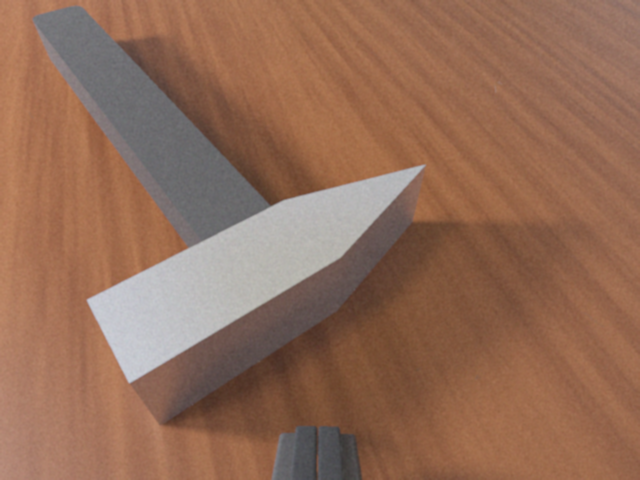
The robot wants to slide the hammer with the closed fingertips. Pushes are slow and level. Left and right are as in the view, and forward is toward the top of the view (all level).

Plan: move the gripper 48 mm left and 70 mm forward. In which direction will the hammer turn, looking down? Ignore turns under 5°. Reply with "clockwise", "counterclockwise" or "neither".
clockwise
